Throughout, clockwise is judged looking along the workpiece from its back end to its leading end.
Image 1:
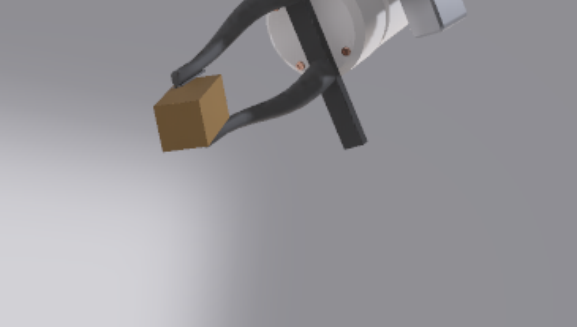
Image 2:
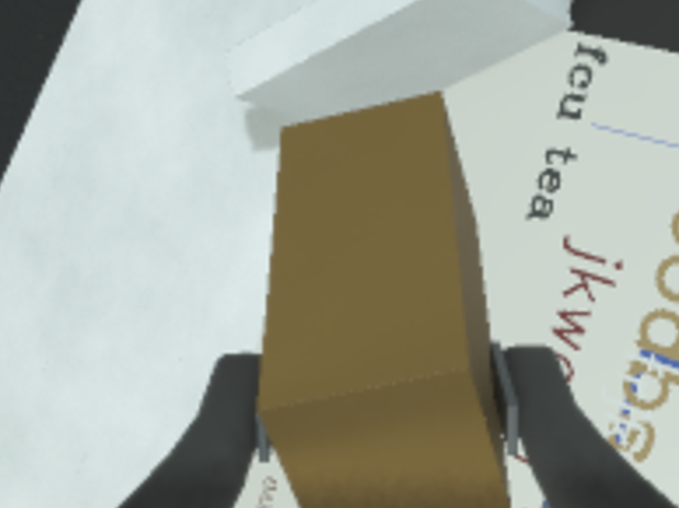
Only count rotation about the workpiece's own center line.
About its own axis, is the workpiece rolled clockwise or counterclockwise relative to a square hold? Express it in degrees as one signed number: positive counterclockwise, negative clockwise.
13
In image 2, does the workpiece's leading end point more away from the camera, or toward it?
Away
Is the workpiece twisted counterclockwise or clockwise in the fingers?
Counterclockwise
